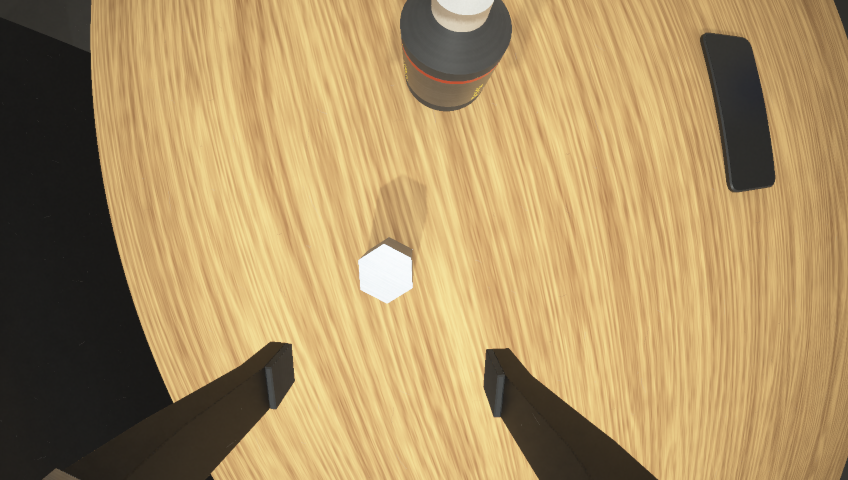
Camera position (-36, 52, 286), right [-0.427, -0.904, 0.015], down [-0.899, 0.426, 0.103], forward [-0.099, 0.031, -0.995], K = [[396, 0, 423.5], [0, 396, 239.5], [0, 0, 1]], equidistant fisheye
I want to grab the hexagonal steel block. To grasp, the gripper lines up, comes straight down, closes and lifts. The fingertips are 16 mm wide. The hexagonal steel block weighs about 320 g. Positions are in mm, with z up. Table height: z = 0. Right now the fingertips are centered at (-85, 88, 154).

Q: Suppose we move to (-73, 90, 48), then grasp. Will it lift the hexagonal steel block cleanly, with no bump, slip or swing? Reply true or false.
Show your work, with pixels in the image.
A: Open fingertips: (332, 278) and (445, 281)
Their height above the table: 48 mm
Way in: clear.
Between the pads: nothing. They close 3 mm short of it.
Answer: false

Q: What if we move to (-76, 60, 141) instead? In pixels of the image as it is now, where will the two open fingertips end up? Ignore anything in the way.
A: (352, 303) and (534, 304)

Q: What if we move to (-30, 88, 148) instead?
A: (232, 225) and (418, 228)

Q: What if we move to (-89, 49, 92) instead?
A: (399, 289) and (535, 290)

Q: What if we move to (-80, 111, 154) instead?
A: (240, 369) and (420, 381)
